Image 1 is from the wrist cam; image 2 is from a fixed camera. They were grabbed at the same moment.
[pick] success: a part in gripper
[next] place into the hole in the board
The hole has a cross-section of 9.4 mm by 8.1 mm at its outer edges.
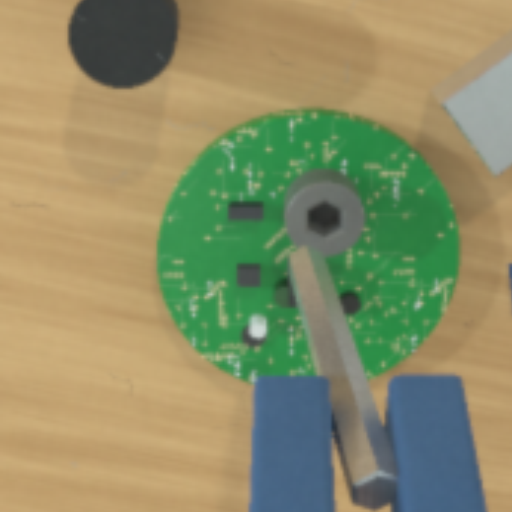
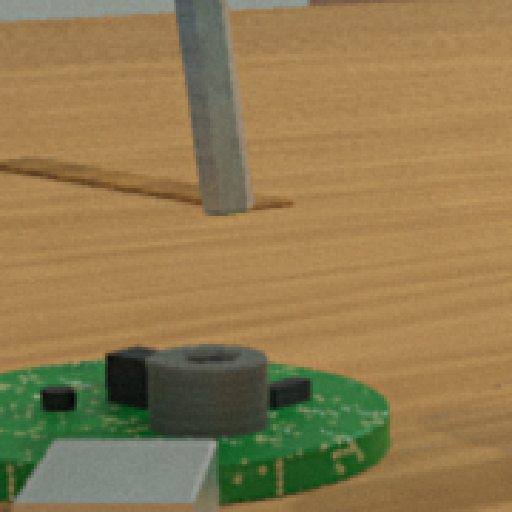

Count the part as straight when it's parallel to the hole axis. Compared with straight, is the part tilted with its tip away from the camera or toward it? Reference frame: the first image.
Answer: It's tilted with its tip toward the camera.
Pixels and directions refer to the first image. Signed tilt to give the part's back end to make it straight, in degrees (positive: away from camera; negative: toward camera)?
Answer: -5°
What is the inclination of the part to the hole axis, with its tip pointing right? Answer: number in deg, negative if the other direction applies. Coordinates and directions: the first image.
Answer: -5
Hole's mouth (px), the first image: (325, 220)
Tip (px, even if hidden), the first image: (305, 261)
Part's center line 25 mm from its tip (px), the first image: (323, 320)
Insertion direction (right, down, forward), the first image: [-0.03, -0.45, 0.89]
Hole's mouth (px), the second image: (207, 356)
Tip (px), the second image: (229, 211)
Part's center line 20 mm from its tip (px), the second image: (212, 88)
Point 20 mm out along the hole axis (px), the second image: (205, 233)
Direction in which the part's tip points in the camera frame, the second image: [0.10, 0.96, 0.26]
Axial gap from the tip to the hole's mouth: 23 mm
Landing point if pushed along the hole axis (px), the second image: (231, 349)
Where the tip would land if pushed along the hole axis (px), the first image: (300, 223)
